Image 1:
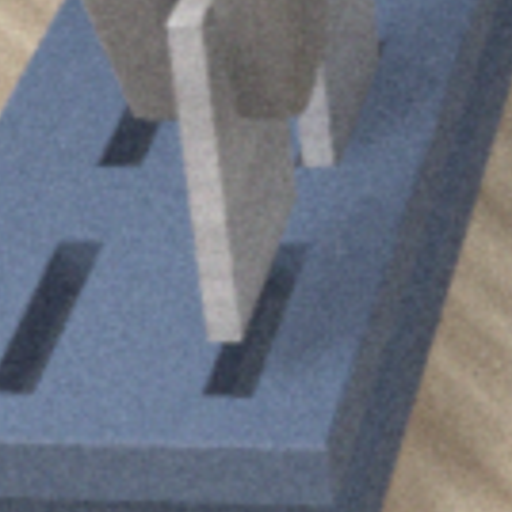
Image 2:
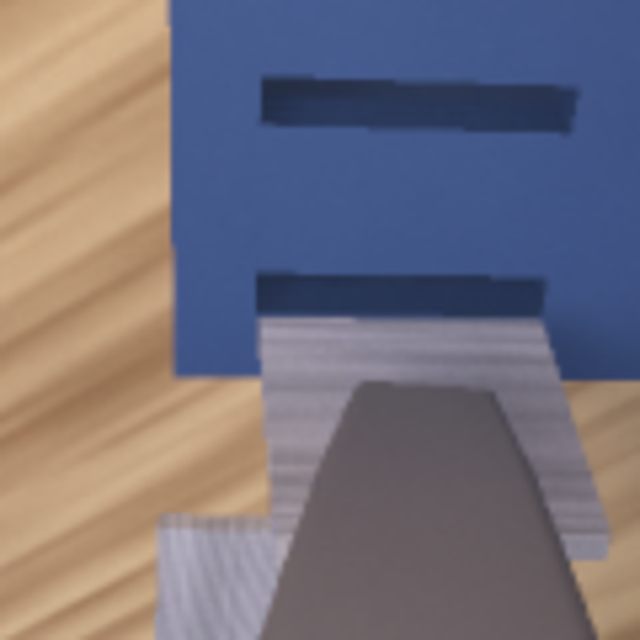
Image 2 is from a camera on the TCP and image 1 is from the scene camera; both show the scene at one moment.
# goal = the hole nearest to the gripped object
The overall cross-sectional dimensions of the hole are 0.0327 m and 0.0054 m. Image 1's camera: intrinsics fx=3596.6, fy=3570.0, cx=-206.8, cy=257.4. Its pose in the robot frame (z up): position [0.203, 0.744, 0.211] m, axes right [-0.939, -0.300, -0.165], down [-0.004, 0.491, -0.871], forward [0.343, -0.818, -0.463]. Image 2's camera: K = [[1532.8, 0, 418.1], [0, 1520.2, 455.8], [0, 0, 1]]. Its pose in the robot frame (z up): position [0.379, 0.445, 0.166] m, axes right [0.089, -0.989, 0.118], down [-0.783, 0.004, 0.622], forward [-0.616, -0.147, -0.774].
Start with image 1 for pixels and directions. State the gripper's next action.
Move the gripped object 0.9 mm further from the camera. Then slide it straight in.
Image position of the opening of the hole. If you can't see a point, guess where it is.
(257, 316)
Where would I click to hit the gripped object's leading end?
(254, 267)
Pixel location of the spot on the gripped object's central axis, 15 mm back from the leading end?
(238, 141)
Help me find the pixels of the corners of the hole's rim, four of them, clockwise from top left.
(262, 241), (311, 241), (252, 397), (200, 396)
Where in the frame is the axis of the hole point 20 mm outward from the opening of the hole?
(237, 150)
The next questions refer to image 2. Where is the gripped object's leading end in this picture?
(400, 330)
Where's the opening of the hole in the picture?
(402, 295)
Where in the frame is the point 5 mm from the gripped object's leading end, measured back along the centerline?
(406, 357)
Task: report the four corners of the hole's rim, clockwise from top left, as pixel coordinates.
(255, 273), (548, 277), (541, 316), (254, 314)
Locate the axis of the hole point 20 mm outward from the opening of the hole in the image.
(423, 400)
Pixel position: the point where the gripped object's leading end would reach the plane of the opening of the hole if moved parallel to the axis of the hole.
(394, 299)
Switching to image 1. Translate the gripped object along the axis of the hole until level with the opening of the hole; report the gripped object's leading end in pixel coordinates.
(260, 320)
